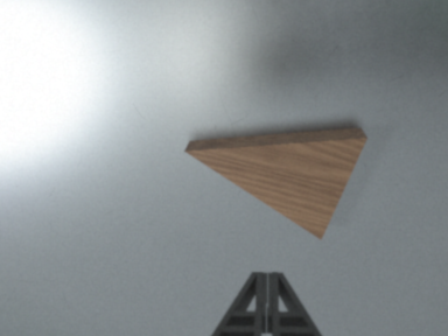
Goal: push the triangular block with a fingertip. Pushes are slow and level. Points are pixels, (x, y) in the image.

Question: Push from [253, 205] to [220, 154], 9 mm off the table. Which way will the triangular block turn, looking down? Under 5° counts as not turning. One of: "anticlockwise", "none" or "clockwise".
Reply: clockwise
